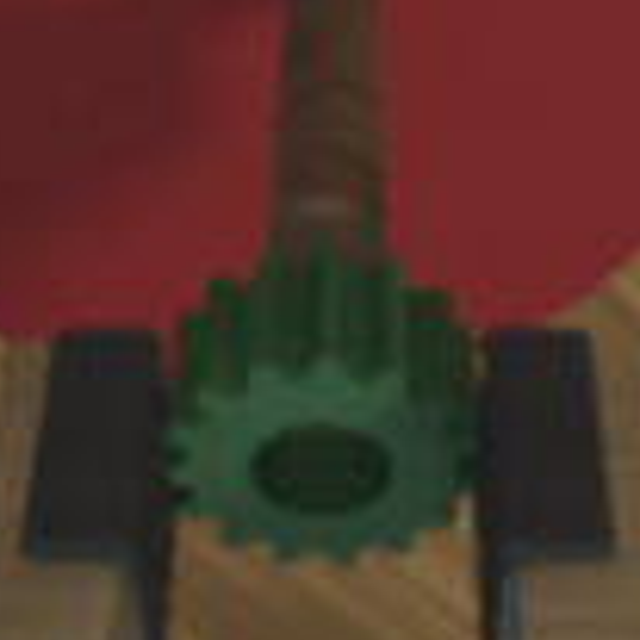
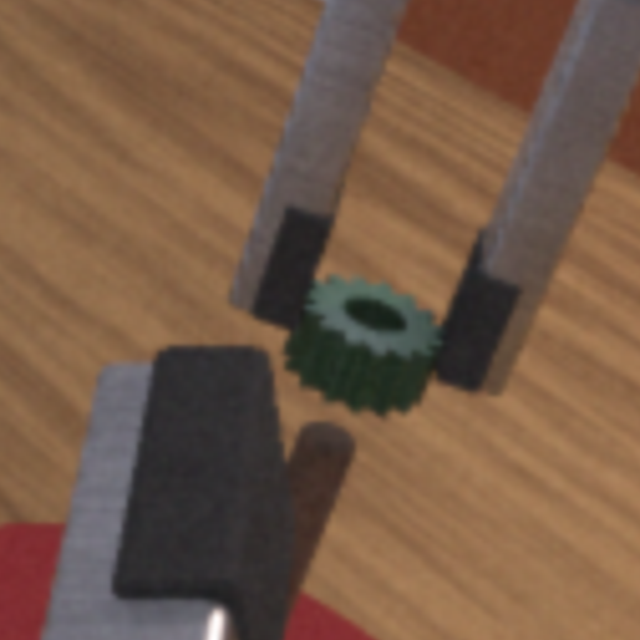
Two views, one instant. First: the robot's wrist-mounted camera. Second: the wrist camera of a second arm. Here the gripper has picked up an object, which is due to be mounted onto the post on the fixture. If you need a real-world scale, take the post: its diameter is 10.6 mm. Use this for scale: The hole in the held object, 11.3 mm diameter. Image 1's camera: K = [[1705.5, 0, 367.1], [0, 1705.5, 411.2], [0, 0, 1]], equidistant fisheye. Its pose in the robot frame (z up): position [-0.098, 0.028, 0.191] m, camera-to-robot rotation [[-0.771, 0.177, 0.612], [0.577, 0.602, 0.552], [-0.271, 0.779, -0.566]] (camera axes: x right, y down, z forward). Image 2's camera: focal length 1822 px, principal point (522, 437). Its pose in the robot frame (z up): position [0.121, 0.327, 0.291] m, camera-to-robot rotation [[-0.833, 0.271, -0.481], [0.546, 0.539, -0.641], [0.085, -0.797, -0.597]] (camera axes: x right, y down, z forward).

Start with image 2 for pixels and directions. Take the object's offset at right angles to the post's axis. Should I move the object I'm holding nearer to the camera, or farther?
I should move it farther.

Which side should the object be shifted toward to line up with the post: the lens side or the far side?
the far side

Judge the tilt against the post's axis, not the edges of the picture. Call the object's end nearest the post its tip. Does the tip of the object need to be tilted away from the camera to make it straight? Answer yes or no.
no

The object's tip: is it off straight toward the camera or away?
Away, by 6°.
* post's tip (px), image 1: (326, 251)
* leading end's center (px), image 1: (323, 357)
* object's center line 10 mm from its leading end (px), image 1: (321, 448)
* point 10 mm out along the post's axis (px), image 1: (325, 322)
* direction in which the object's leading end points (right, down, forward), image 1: [0.00, -0.74, 0.67]
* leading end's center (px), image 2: (352, 374)
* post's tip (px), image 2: (330, 432)
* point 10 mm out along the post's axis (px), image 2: (349, 384)
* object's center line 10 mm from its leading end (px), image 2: (370, 326)
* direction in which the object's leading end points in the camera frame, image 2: [-0.36, 0.80, 0.49]
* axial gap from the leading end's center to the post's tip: 12.7 mm
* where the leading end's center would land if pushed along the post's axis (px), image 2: (328, 436)
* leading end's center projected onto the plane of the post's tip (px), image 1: (325, 265)

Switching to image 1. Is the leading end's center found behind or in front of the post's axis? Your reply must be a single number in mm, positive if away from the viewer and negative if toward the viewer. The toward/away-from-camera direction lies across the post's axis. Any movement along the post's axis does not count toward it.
+1.5

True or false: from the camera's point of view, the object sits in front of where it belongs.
False
